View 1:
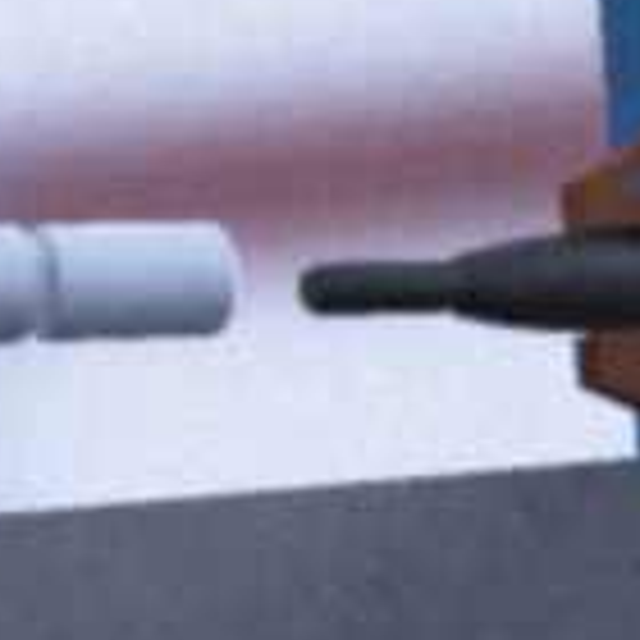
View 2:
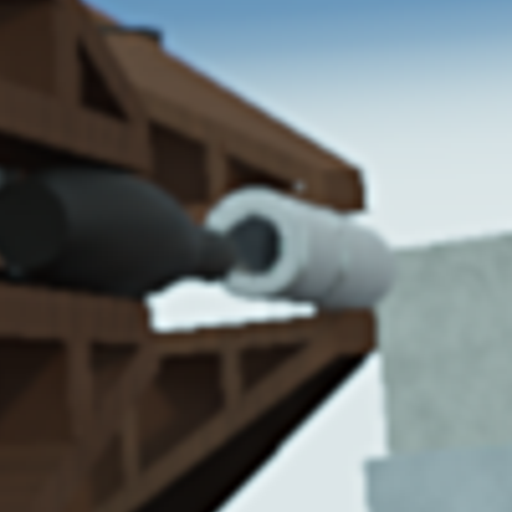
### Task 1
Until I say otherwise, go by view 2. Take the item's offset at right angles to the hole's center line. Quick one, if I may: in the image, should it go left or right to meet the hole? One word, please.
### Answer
right
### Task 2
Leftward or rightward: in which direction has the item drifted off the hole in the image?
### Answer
Leftward
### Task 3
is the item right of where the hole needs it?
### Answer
no
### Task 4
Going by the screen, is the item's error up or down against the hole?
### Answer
The error is down on the screen.
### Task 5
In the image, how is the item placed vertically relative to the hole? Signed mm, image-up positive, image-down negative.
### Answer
-1 mm
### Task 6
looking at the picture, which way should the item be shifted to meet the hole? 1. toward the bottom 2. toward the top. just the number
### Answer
2
